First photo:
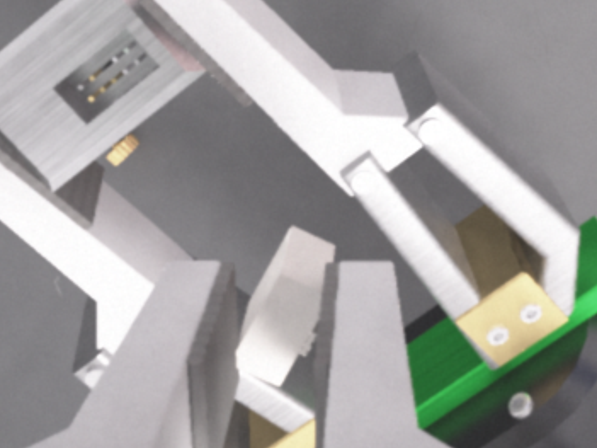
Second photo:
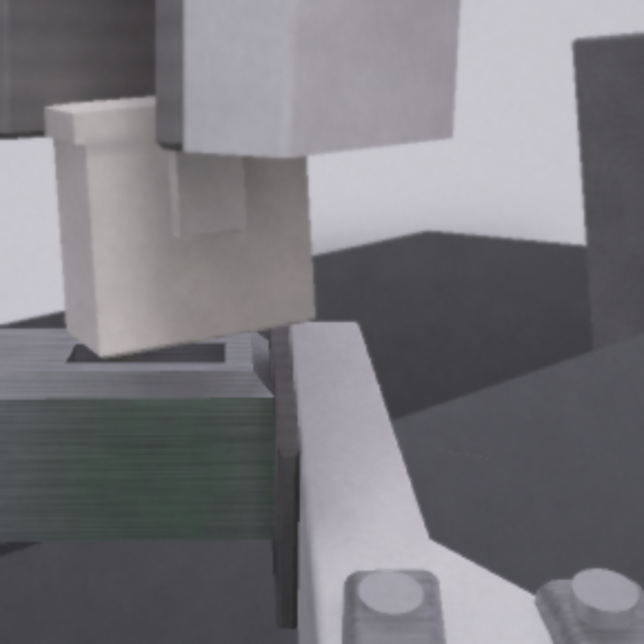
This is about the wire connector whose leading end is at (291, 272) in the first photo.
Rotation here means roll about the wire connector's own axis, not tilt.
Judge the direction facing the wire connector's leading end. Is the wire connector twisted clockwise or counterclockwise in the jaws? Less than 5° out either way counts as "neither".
Counterclockwise
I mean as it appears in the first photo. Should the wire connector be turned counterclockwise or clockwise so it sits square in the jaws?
Counterclockwise
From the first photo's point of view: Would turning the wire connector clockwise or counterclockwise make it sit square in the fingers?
Counterclockwise
